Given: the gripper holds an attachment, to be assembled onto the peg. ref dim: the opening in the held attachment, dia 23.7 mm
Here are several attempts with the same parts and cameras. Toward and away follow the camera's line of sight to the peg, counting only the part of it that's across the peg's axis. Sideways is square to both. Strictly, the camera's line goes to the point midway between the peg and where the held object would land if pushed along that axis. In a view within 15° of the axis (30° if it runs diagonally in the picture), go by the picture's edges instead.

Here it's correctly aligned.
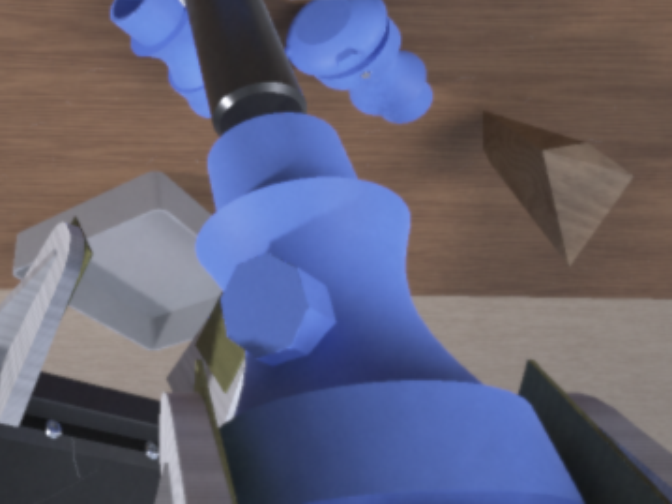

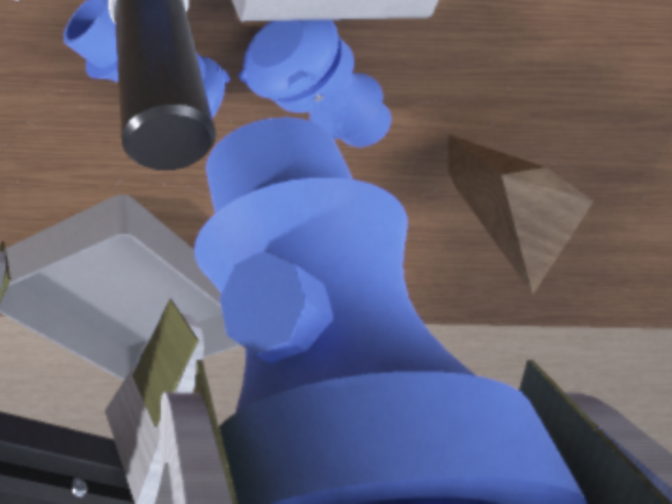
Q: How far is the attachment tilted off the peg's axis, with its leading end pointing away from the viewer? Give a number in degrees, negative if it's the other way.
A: 0.0
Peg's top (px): x=169, y=143

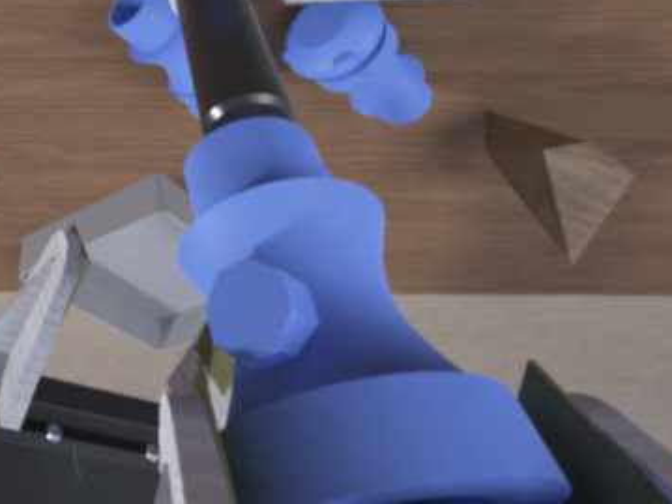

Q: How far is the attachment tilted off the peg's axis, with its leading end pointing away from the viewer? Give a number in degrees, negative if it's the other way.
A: 0.4

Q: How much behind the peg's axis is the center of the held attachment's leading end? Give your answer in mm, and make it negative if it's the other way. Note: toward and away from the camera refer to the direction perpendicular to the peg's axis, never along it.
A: -3.2
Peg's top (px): x=249, y=130

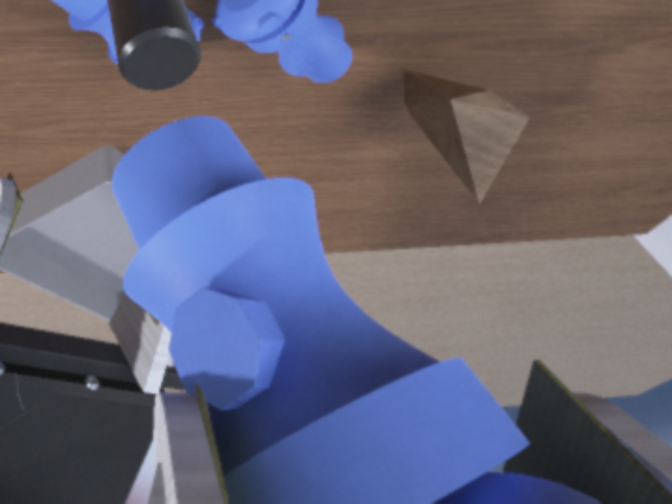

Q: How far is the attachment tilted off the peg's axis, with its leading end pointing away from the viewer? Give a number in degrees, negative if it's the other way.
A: -5.4

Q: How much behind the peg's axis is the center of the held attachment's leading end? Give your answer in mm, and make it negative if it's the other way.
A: -1.9
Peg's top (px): x=160, y=64

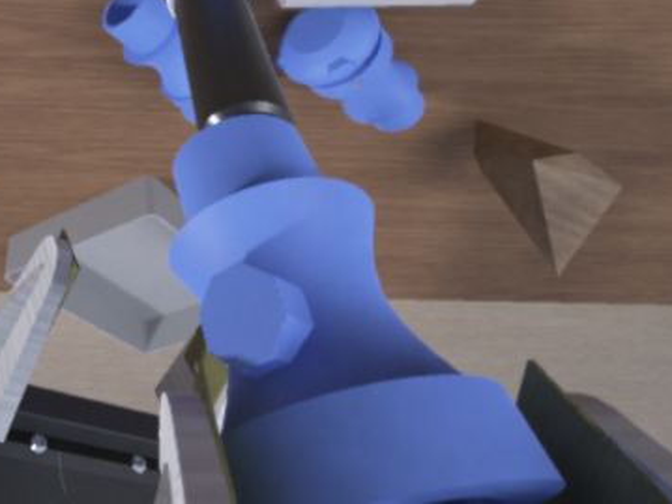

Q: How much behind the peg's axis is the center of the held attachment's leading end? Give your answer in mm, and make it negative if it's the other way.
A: -3.9
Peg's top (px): x=248, y=139

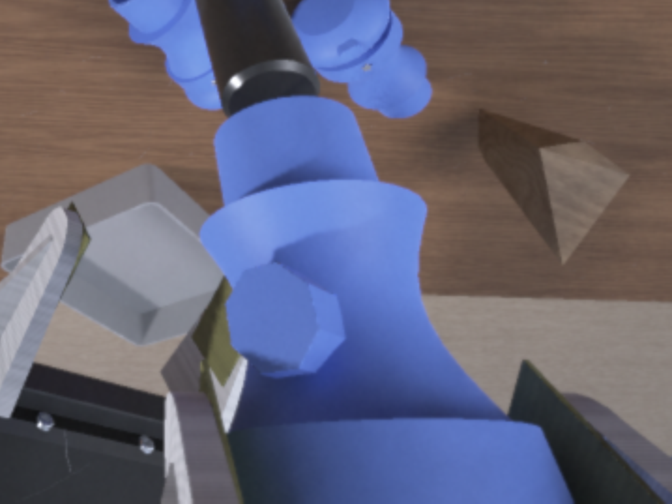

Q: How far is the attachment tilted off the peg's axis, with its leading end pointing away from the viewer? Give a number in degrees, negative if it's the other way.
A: -8.3

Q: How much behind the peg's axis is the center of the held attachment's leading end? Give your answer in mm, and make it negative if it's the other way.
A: -0.9
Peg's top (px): x=271, y=101
